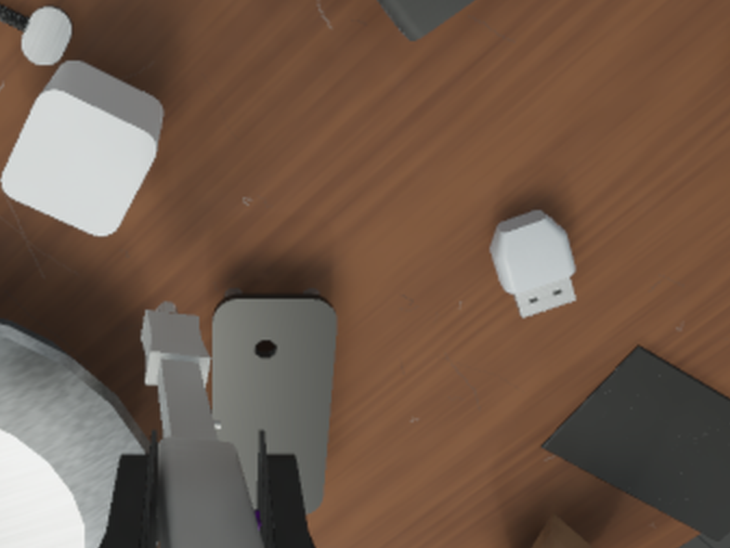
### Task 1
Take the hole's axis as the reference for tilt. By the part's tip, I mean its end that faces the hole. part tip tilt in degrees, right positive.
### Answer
-7
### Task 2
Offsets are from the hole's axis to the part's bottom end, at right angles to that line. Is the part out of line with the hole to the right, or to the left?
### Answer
left
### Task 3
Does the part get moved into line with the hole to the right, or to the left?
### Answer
right
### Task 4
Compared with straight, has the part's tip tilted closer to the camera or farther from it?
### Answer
Farther from the camera.
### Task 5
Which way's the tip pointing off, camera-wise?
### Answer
Away from the camera.
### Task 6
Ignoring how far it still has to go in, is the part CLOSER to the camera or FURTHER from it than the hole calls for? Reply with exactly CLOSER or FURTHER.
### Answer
CLOSER
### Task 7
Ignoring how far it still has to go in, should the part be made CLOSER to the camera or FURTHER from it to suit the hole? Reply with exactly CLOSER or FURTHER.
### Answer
FURTHER
